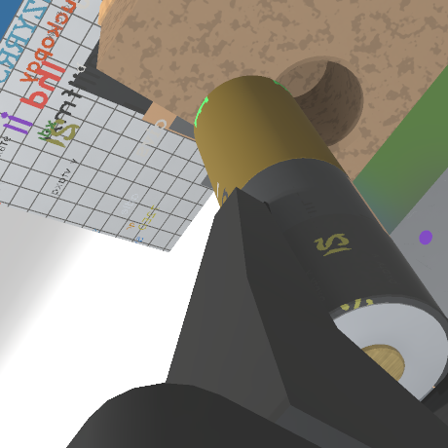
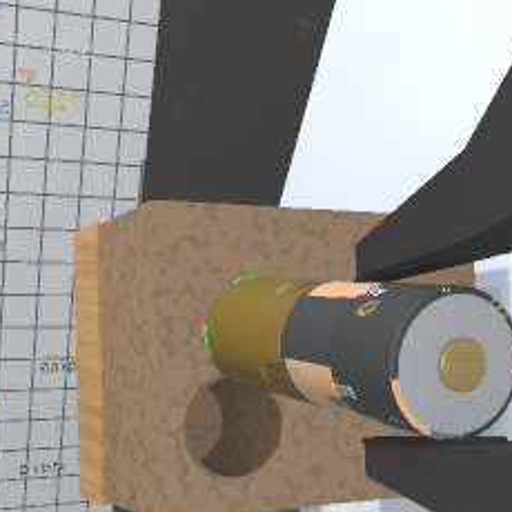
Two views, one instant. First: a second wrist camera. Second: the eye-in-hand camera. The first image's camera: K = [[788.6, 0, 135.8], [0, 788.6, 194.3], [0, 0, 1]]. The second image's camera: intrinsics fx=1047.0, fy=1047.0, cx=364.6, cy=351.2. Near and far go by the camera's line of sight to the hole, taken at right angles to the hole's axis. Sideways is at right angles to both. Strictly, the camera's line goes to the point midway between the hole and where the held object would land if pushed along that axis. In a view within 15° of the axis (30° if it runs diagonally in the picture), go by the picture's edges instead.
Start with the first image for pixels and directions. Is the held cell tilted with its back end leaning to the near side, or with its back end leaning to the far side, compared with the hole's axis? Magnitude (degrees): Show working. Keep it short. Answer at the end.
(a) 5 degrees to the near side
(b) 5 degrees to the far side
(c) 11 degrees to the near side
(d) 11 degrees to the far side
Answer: If it were straight, the held cell would be seen about 23° from end-on
It's seen about 28° from end-on
Its back end leans 28 - 23 = 5° to the far side, so its leading end points to the near side
=> b

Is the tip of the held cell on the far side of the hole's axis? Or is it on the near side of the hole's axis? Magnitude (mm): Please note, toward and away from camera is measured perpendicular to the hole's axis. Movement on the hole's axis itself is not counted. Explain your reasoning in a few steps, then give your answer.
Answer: The first image: leading end at (245, 124), hole at (317, 108)
The second image: leading end at (254, 330), hole at (238, 427)
Let g be the gap along the axis, d the offset away from the first image's camera, and s the offset to the right in the first image
s ≈ -14.8 mm
In the first image it looks -4.8 mm out along the axis: 0.41 g + 0.91 d + 0.09 s = -4.8
In the second image it looks 0.9 mm out along the axis: 0.38 g - 0.33 d + 0.86 s = 0.9
Solving: g = 23.4 mm, d = -14.4 mm
=> 14.4 mm to the near side

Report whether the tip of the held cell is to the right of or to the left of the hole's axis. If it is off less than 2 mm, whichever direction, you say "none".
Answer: Left

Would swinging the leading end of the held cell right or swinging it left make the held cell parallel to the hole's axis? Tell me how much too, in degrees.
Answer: 3 degrees right
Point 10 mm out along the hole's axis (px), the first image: (327, 124)
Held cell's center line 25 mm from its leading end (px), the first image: (277, 185)
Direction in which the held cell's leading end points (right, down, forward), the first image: [-0.10, -0.50, 0.86]
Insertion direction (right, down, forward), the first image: [-0.01, -0.45, 0.90]
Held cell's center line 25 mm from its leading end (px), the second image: (311, 340)
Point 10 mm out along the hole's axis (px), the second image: (257, 429)
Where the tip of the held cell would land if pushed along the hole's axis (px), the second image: (210, 335)
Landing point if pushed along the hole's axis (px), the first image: (231, 86)
